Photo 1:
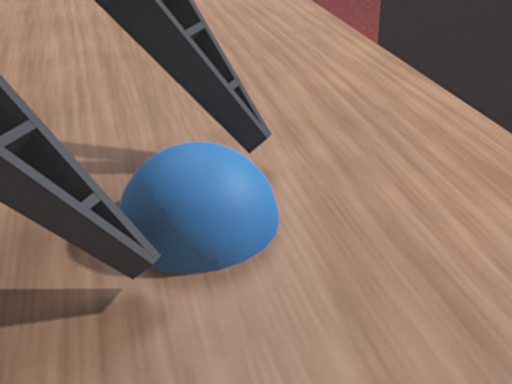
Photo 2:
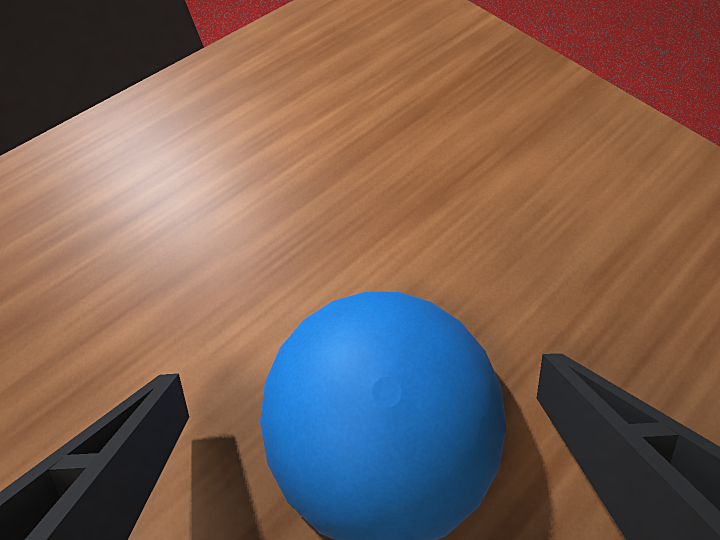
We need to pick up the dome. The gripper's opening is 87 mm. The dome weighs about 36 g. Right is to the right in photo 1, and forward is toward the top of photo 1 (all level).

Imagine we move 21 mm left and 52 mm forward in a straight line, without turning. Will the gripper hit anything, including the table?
Yes.
